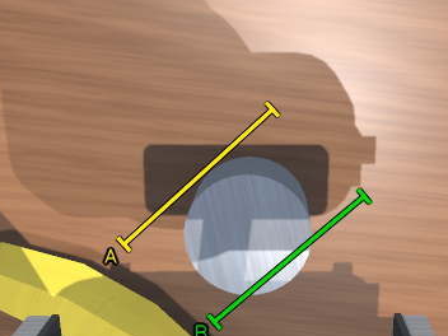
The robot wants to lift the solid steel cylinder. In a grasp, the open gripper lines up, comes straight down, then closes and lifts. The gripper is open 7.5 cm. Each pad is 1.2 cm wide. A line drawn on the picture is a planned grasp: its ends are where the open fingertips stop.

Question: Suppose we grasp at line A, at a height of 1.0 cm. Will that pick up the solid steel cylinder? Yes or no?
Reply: No
